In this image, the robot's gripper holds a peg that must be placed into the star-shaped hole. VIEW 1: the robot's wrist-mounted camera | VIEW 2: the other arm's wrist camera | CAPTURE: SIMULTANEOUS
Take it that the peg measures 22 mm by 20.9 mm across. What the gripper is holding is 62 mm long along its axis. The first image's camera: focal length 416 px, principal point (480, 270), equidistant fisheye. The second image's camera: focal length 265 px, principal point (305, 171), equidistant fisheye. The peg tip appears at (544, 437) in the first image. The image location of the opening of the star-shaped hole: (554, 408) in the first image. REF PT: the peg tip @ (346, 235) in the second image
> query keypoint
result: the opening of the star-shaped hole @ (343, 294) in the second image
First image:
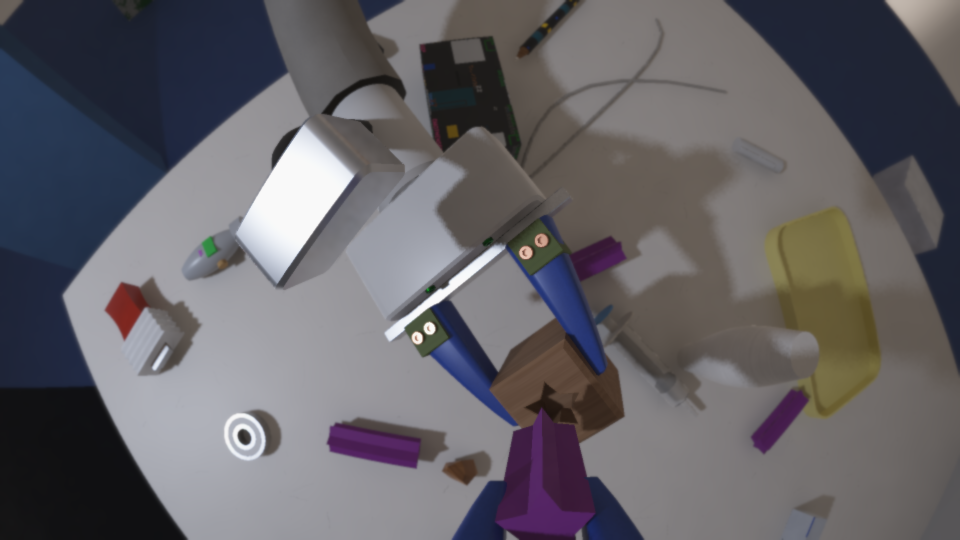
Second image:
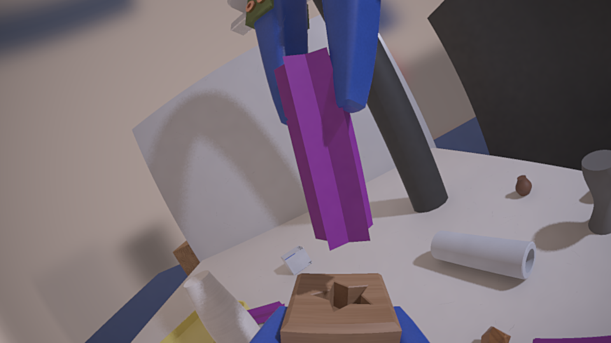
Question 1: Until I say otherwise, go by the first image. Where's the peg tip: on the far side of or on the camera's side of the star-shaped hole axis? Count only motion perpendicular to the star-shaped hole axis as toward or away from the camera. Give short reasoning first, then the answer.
The first image: tip at (544, 437), star-shaped hole at (554, 408)
The second image: tip at (346, 235), star-shaped hole at (343, 294)
Let g be the gap along the axis, d the offset away from the first image's camera, and s the offset to the right in the first image
s ≈ -1.5 mm
In the first image it looks 10.9 mm out along the axis: 0.48 g + 0.88 d + 0.01 s = 10.9
In the second image it looks 21.0 mm out along the axis: 0.86 g + 0.38 d + 0.35 s = 21.0
Solving: g = 25.8 mm, d = -1.6 mm
=> camera's side
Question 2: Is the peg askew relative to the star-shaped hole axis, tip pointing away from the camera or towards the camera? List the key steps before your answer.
Tip at (544, 437)
50 mm back along its center line: (546, 505)
If it were straight, that would be at (521, 534)
The difference has a component of 29.3 px towards the camera
At about 2.73 px/mm, that's 29.3 / 2.73 = 10.7 mm
Its rear end leans asin(10.7 / 50) = 12° that way, so its tip points away from the camera
=> away
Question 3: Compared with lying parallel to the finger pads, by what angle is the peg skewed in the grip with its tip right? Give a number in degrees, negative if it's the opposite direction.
2
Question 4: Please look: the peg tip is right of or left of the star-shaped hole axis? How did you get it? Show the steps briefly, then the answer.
Tip at (544, 437), star-shaped hole at (554, 408)
Gap along the axis ≈ 25.7 mm
Pushed straight in, it lands at (551, 404)
Its miss has a component of 3.5 px left
Scale that way ≈ 2.4 px/mm
Offset = 3.5 / 2.4 = 1.5 mm
=> left
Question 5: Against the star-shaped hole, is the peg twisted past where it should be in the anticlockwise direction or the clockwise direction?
clockwise
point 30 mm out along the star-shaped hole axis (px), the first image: (546, 447)
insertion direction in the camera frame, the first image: [0.25, -0.16, 0.96]
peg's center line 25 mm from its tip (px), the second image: (331, 167)
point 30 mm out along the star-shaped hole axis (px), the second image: (346, 222)
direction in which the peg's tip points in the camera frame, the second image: [0.23, 0.96, 0.14]
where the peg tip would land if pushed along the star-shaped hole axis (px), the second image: (343, 297)
